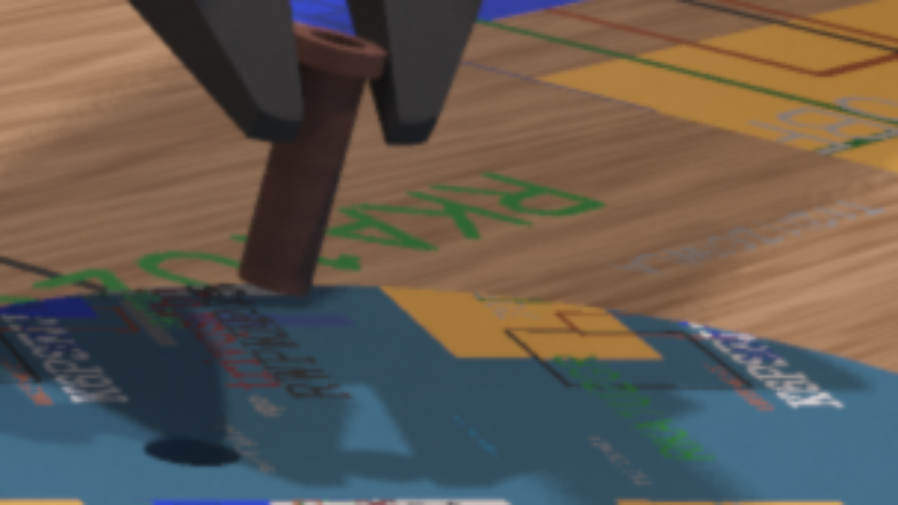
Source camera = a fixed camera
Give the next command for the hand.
Tilt the held component's top 9.1 deg left and 3.0 deg toward the camera, pivoting on its bottom. Move the held component 5.3 mm left and 2.8 mm toward the camera. Then slide it straight in.

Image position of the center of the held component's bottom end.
x=273, y=284

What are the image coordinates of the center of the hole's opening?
x=191, y=451

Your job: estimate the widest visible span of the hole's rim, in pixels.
96

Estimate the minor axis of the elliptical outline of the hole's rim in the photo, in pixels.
28

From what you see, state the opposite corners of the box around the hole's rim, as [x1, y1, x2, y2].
[144, 436, 239, 465]

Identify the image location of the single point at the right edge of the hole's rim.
x=239, y=455

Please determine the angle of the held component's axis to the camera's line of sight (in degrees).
78.2

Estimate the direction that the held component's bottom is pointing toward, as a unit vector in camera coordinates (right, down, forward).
[-0.25, 0.96, 0.16]

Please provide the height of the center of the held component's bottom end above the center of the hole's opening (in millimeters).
13.8

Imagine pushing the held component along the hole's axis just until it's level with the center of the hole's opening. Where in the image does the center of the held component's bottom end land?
x=257, y=447

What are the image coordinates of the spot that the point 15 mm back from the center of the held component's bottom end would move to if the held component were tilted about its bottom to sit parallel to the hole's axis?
x=290, y=103
